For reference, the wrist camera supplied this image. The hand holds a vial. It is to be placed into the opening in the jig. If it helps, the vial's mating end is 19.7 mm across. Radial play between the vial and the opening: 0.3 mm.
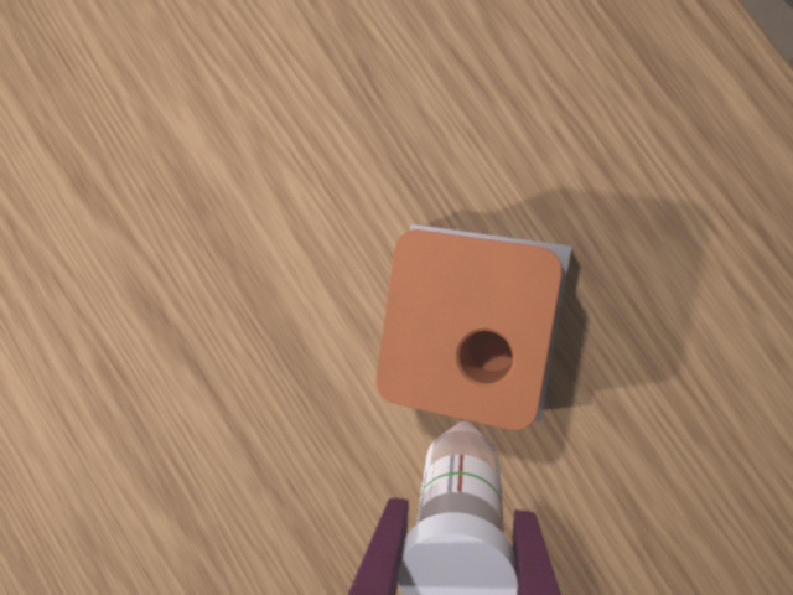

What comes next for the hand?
Tilt the vial's back end 7° to the left and 13° toward the top of the picture, pivoting on its tip. Move the vial 1 mm to the right and 14 mm toward the top of the picture. Then push it straight in.
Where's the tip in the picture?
[464, 428]
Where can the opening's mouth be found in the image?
[485, 357]
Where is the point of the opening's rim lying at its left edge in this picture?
[458, 356]
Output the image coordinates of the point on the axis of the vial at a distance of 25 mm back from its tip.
[462, 478]
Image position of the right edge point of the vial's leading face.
[472, 428]
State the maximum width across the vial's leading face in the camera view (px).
17
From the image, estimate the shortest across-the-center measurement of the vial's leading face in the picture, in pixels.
14
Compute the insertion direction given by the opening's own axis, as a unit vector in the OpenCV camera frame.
[0.27, -0.07, 0.96]
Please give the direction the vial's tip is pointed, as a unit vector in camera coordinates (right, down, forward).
[0.14, -0.30, 0.94]
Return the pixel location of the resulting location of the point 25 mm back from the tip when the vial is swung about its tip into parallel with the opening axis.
[449, 456]
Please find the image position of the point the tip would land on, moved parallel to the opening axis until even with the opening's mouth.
[483, 393]
